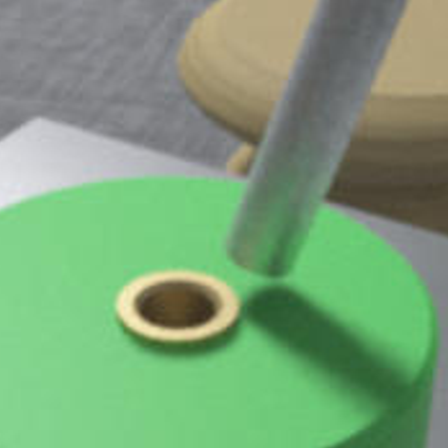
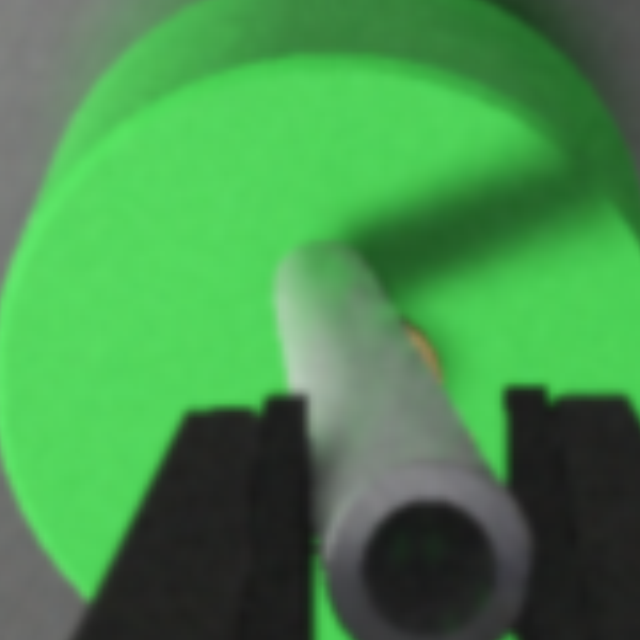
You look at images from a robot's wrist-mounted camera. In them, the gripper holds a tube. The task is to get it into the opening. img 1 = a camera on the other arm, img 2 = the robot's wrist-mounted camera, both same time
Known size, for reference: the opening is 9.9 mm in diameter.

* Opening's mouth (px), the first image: (177, 304)
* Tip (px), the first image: (258, 255)
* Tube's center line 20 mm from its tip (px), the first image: (313, 121)
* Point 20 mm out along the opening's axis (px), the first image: (177, 164)
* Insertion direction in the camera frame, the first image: [0.02, 0.83, 0.56]
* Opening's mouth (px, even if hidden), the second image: (365, 385)
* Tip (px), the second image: (323, 288)
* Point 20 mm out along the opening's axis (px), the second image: (363, 481)
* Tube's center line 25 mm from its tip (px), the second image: (333, 317)
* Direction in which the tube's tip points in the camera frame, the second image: [-0.06, 0.09, 0.99]
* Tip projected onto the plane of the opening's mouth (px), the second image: (323, 276)
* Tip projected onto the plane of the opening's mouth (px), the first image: (257, 274)
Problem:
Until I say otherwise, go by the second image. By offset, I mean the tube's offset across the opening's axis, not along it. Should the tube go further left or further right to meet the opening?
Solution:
right
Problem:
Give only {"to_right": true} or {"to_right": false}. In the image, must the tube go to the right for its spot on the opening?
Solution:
{"to_right": true}
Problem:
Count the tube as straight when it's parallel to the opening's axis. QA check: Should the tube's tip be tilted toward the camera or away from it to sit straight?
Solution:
The tip should be tilted 17° toward the camera.
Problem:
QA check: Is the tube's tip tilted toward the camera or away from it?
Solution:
The tip is tilted 17° away from the camera.
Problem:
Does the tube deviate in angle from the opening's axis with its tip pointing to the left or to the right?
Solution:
Left
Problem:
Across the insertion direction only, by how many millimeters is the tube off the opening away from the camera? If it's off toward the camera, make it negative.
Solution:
-11.4 mm
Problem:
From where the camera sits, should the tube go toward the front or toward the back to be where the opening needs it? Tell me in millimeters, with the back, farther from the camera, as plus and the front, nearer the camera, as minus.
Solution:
+11.4 mm
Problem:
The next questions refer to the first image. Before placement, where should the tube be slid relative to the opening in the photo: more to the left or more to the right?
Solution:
It should be slid more to the left.
